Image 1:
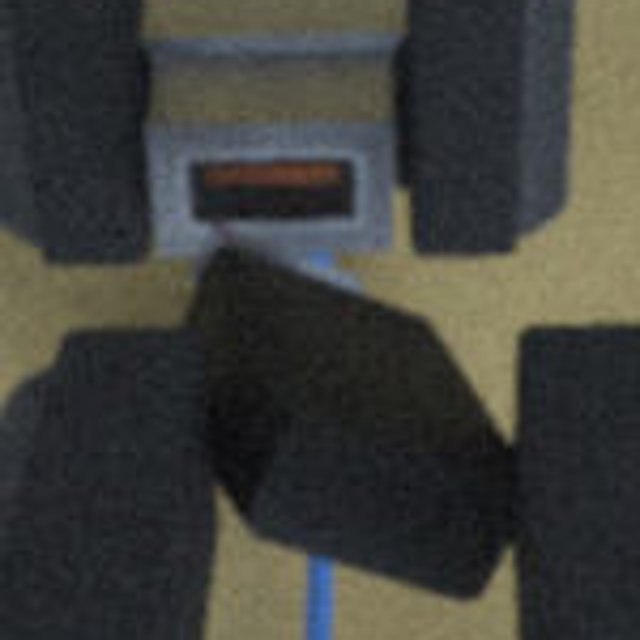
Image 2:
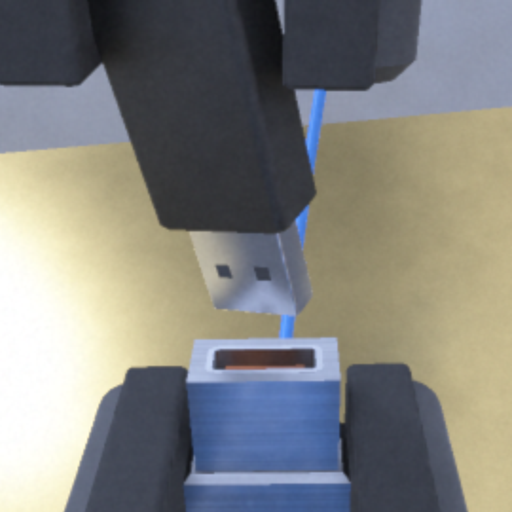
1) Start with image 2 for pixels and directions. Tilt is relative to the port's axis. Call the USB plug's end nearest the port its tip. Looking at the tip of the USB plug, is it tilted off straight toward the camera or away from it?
Away
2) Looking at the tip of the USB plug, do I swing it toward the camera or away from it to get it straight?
Toward
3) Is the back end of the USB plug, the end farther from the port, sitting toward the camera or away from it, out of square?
Toward the camera
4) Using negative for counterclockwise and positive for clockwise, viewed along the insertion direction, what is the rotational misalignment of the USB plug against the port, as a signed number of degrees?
+27°
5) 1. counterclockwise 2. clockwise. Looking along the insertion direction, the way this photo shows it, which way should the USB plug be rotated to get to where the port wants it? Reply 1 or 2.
1
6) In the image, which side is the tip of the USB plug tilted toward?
Right
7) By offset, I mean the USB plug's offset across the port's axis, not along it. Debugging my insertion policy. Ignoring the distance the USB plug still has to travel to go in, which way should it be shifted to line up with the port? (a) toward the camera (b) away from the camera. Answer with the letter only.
a
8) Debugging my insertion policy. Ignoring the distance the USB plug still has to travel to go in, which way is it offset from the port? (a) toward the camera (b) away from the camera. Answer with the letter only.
b
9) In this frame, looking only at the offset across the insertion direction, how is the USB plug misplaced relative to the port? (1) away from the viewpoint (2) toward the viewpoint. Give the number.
1
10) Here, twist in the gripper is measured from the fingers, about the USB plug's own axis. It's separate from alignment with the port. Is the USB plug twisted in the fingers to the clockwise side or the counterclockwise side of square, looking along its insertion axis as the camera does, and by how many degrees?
the clockwise side, 26 degrees
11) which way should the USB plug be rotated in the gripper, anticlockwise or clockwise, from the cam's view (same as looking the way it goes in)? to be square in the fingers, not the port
anticlockwise
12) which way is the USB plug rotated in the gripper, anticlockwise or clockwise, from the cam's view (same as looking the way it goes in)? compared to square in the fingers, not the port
clockwise
